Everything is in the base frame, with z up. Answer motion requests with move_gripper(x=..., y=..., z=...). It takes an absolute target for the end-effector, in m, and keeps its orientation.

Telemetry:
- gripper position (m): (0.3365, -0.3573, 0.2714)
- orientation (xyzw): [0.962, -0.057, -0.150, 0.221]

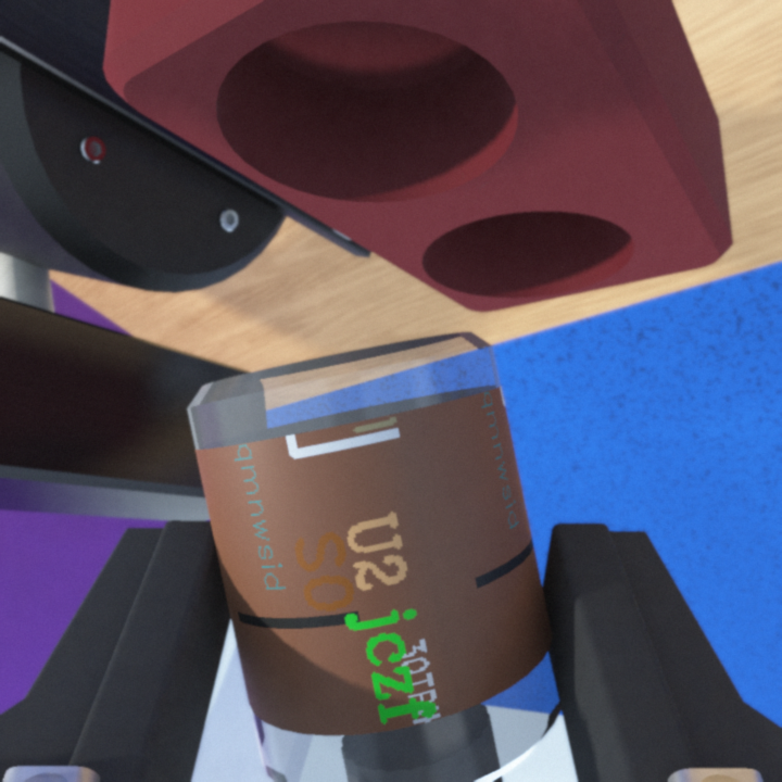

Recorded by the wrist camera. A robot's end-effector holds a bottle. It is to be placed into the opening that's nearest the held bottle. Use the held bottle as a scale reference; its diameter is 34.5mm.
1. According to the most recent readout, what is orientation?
[0.962, -0.057, -0.150, 0.221]

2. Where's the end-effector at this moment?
(0.3365, -0.3573, 0.2714)

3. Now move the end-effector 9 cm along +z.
move_gripper(x=0.3365, y=-0.3573, z=0.3614)
